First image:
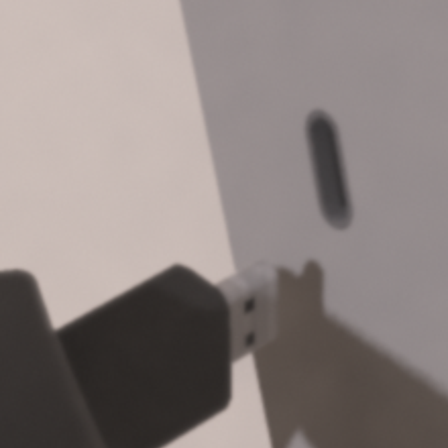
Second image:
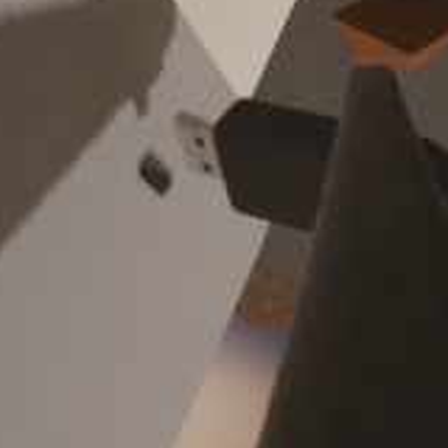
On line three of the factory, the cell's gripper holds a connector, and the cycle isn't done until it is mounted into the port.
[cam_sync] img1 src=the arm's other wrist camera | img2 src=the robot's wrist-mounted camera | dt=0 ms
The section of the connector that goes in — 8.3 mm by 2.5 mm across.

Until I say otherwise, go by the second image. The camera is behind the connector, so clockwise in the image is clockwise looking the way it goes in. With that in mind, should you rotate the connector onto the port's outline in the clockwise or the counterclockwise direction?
Rotate it in the counterclockwise direction.
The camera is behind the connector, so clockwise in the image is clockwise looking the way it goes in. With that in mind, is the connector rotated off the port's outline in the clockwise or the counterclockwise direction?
It's rotated off in the clockwise direction.
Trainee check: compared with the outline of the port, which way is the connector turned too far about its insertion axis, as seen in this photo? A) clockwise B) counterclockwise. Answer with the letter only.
A
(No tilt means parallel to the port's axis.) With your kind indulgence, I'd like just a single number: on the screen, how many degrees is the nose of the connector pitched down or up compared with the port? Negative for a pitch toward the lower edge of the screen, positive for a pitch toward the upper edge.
-2°
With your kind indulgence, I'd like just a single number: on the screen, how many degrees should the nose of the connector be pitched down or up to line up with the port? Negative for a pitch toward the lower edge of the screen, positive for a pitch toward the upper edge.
+2°
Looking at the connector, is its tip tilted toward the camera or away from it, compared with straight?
away
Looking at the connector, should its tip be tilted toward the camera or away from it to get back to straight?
toward
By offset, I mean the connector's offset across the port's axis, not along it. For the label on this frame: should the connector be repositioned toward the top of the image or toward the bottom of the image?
Bottom
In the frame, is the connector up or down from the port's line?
It's up from the line in the frame.
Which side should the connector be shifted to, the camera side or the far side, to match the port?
The far side, 8.1 mm.
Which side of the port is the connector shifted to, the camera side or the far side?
The camera side, 8.1 mm.
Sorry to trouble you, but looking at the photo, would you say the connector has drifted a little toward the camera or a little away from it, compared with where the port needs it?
toward
